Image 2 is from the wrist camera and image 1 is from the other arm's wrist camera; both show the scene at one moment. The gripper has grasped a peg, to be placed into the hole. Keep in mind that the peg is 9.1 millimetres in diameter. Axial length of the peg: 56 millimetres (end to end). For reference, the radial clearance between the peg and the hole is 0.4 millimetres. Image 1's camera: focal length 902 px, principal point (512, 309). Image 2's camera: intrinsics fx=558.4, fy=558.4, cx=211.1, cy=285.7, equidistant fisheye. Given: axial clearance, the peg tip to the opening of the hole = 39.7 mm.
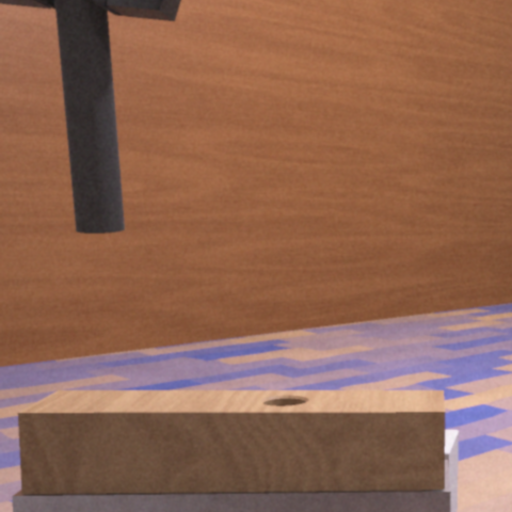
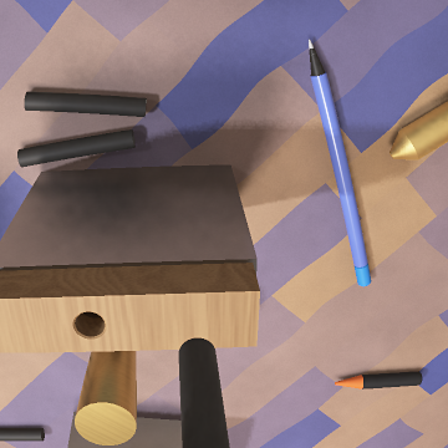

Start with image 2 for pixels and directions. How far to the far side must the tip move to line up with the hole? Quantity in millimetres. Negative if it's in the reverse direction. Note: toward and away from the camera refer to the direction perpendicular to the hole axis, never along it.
+23
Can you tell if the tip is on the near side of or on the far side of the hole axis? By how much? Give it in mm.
23 mm to the near side
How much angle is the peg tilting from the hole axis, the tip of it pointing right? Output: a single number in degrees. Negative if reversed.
0
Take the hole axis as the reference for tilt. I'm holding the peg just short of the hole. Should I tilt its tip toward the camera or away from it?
Toward the camera.
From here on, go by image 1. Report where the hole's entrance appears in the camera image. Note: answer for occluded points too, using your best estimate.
(284, 400)
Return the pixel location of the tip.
(100, 230)
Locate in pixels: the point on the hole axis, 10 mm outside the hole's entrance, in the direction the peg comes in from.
(284, 358)
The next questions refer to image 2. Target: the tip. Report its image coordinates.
(197, 353)
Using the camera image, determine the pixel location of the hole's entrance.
(89, 325)
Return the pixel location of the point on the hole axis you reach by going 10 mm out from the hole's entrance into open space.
(85, 344)
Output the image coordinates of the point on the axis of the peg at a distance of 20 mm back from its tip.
(201, 403)
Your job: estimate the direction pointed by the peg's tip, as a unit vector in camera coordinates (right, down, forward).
[-0.07, -0.43, 0.90]
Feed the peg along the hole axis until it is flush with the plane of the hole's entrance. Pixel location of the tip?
(191, 271)
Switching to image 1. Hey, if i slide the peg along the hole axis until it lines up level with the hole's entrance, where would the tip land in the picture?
(107, 421)
